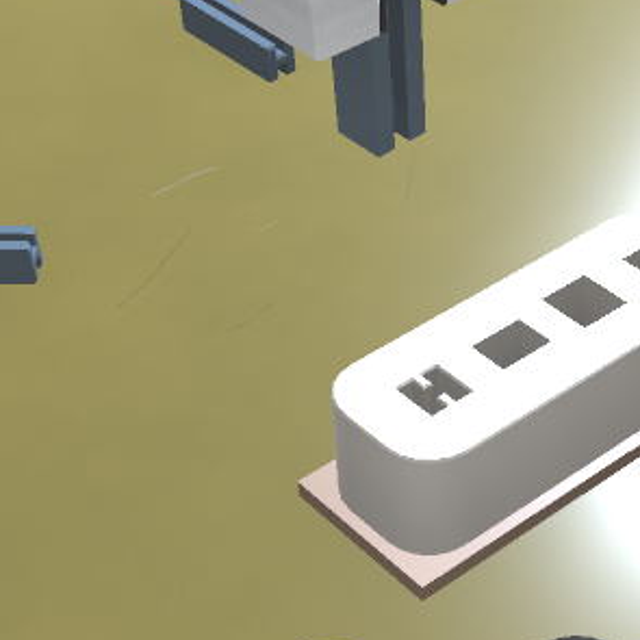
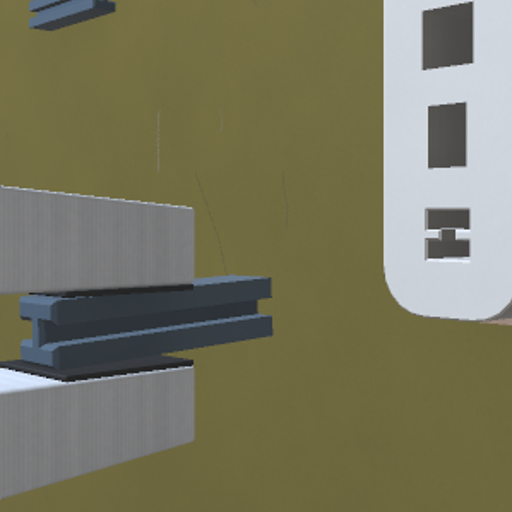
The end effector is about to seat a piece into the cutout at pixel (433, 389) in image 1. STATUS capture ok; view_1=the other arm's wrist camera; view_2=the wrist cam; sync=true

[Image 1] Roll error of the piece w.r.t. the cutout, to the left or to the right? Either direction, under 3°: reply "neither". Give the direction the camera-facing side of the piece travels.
neither
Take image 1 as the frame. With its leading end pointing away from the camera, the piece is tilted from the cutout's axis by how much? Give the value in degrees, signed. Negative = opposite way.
1
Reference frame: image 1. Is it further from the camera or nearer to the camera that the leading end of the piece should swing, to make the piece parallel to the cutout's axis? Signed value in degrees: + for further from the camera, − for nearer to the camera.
-1
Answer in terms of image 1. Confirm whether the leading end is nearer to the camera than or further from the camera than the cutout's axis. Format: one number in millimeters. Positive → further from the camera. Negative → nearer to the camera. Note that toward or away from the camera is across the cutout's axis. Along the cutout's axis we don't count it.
-6
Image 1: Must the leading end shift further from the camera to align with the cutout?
yes
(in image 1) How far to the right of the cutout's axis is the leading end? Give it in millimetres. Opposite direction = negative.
-7
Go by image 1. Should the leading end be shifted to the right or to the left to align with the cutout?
right
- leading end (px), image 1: (382, 136)
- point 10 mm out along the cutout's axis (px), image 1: (434, 337)
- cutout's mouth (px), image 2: (447, 235)
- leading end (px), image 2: (254, 304)
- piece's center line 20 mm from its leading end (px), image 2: (140, 319)
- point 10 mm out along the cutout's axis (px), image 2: (411, 235)
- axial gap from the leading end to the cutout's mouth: 46 mm
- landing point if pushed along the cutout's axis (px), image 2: (447, 288)
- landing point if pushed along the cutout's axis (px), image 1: (389, 415)
